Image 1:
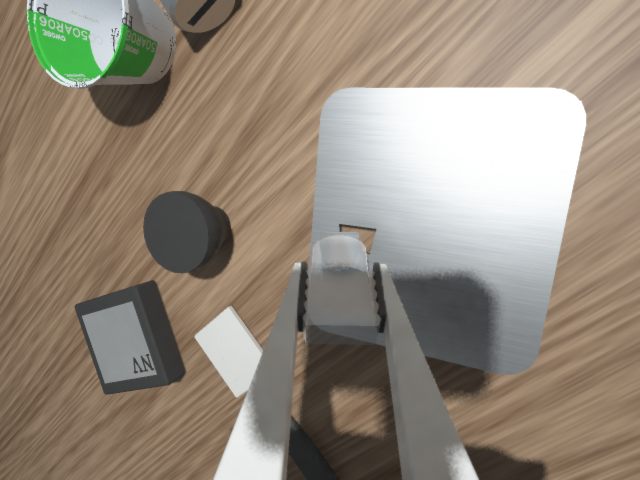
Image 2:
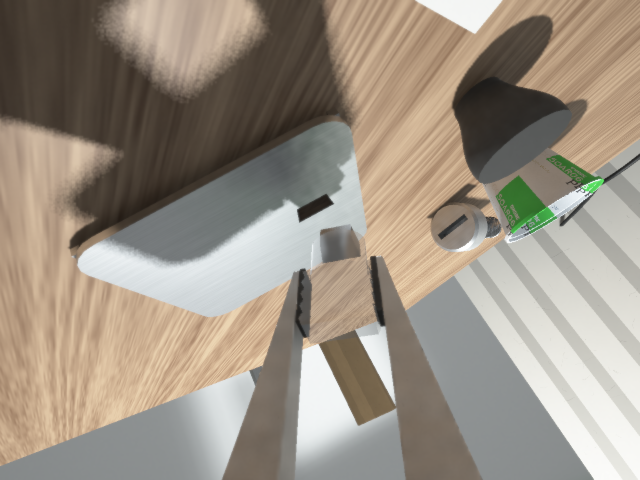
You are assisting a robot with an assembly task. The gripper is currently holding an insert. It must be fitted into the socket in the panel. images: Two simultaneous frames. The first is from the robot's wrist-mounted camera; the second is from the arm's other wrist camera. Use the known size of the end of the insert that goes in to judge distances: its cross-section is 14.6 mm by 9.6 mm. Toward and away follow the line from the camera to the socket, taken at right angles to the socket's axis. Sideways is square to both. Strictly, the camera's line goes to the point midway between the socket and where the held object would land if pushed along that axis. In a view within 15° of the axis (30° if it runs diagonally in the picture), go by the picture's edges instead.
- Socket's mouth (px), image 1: (356, 239)
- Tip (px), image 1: (338, 241)
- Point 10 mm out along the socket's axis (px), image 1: (349, 243)
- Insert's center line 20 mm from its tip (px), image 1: (339, 278)
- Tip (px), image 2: (338, 235)
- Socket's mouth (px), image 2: (314, 207)
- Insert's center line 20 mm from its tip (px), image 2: (339, 273)
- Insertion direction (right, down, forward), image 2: [-0.44, -0.81, 0.39]
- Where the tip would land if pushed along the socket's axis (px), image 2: (320, 205)
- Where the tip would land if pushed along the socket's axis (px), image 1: (350, 235)
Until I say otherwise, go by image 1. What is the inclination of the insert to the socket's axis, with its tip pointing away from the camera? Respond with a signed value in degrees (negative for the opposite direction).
1
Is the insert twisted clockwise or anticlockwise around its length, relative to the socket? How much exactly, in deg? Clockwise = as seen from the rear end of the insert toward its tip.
Clockwise, 1 degree
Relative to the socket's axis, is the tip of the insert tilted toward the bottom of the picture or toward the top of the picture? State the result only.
Up
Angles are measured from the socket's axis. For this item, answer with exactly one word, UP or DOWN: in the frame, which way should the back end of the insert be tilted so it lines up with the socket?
UP
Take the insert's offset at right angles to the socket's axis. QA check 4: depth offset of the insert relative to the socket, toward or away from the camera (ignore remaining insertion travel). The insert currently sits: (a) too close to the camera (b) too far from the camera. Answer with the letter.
b
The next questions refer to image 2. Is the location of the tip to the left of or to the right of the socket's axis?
Right
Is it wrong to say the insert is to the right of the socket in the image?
No
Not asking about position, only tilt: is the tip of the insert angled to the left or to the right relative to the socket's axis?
Right
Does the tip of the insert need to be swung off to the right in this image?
No.
